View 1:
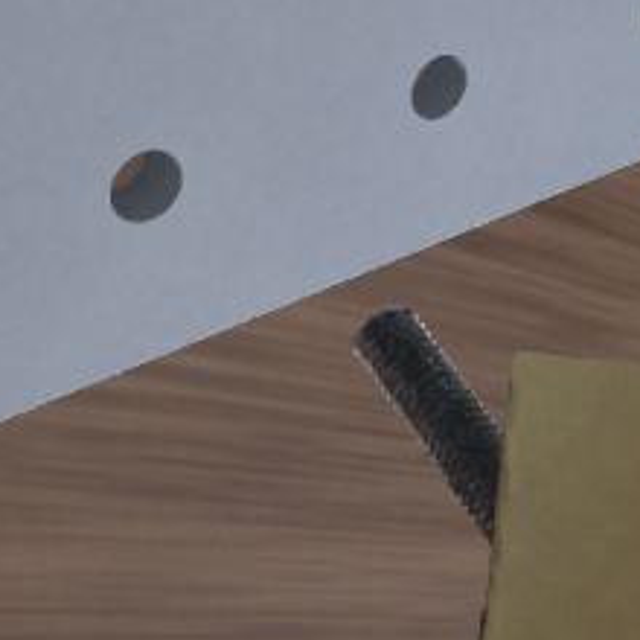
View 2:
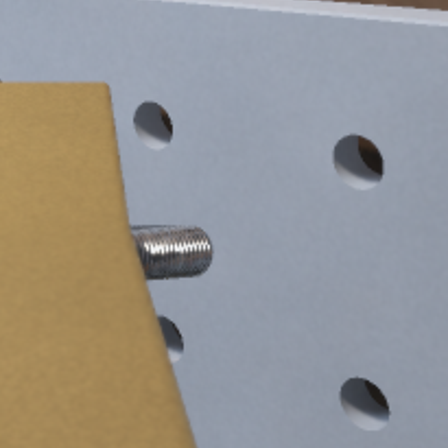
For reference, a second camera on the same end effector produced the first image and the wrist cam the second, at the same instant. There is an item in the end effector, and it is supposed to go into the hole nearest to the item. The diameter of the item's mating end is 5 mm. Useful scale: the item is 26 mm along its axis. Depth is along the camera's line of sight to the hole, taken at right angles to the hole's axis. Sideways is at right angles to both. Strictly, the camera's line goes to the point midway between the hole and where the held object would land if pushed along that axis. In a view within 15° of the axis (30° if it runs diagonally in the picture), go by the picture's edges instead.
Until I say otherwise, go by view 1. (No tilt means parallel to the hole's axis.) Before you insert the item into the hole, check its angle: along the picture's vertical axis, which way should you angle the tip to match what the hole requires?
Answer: Down

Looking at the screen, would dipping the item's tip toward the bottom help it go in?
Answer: Yes

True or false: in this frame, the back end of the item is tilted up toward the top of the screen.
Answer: False

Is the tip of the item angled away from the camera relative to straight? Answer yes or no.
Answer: no

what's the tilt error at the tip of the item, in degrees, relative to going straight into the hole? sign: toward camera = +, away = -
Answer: +12.2°

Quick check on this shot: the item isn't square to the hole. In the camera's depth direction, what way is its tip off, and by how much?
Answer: Toward the camera, 12.2°

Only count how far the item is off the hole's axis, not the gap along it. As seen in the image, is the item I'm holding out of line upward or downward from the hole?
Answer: upward

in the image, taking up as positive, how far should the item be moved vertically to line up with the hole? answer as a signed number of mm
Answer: -3 mm

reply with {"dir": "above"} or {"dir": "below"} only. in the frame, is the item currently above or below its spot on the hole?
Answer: {"dir": "above"}
